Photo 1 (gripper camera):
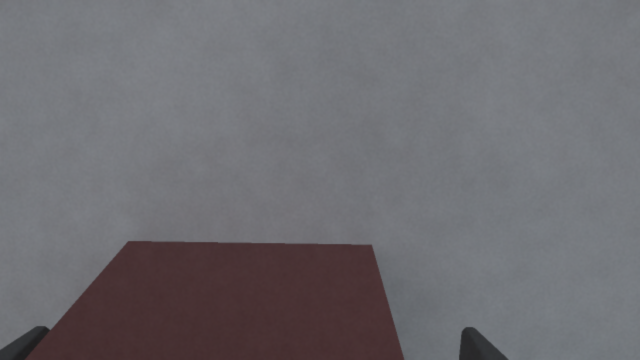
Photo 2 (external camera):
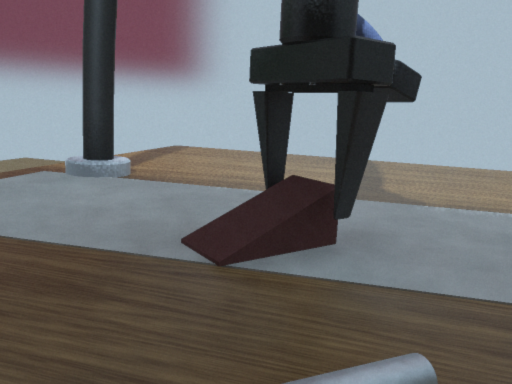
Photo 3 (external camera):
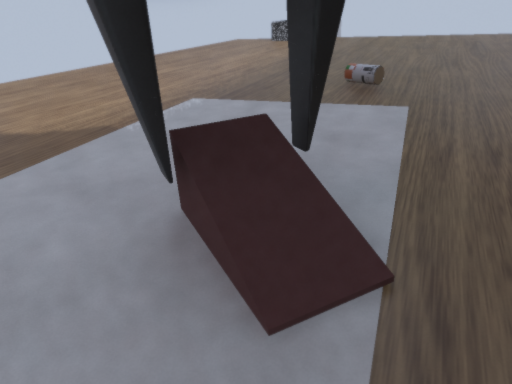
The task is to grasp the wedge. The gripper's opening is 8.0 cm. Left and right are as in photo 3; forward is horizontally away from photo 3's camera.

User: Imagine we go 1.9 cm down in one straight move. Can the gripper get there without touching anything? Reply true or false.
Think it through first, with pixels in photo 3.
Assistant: Path of the gripper's tip: [239, 162] to [241, 192]
Height above the table: 2.6 cm to 0.8 cm
Nothing is in the way.
Answer: true
